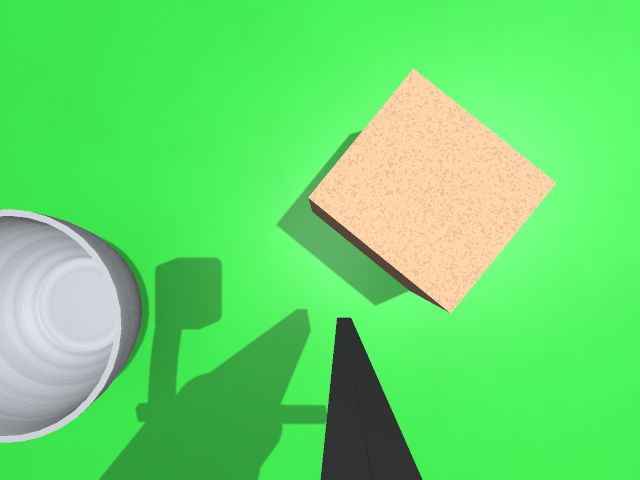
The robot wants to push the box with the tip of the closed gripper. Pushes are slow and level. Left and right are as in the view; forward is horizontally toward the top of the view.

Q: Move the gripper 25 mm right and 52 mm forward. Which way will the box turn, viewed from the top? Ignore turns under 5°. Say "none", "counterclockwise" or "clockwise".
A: clockwise

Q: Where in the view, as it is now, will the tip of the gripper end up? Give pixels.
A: (398, 212)

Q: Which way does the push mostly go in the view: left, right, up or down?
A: up

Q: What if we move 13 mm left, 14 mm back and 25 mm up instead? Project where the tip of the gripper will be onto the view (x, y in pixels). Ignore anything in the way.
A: (312, 397)

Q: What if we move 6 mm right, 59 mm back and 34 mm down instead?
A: (349, 411)
